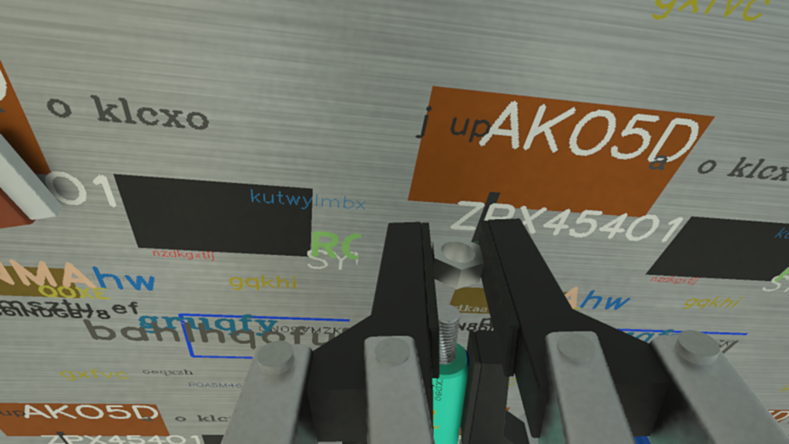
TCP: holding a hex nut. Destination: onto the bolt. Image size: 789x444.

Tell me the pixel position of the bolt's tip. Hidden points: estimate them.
(447, 312)
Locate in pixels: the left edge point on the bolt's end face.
(434, 310)
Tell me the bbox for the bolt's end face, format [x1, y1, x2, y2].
[434, 304, 460, 321]
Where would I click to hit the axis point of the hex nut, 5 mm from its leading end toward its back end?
(458, 252)
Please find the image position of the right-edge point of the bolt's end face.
(460, 314)
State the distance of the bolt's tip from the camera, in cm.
10.9 cm
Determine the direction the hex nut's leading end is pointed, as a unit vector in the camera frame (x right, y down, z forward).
[-0.11, 0.83, 0.54]
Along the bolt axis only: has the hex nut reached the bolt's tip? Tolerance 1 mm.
no
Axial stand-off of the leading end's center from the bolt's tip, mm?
15 mm
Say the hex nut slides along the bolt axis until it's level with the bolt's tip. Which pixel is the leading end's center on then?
(447, 327)
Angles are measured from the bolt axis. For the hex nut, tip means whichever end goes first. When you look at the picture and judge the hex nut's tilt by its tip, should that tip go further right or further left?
The tip should go further right.
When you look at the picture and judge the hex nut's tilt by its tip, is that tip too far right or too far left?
The tip is too far left.
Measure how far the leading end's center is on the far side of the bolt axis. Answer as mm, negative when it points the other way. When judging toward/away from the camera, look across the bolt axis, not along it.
-5
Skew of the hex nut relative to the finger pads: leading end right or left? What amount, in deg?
9 degrees left
